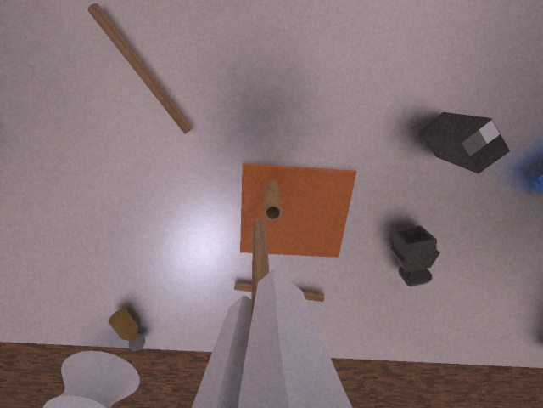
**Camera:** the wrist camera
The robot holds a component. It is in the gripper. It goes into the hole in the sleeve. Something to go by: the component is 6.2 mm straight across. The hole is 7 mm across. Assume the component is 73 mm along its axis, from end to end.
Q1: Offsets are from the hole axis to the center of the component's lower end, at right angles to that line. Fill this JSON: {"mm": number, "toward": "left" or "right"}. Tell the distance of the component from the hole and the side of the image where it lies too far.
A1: {"mm": 7, "toward": "left"}
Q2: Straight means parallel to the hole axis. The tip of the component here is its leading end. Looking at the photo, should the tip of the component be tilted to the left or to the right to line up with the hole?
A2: To the right.
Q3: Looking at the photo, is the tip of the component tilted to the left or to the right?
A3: To the left.
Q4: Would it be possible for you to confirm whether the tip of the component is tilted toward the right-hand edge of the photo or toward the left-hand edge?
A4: It is tilted toward the left-hand edge.
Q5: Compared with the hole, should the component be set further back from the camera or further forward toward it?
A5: Further forward
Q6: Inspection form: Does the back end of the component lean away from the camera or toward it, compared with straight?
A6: The back end leans 2.6° toward the camera.
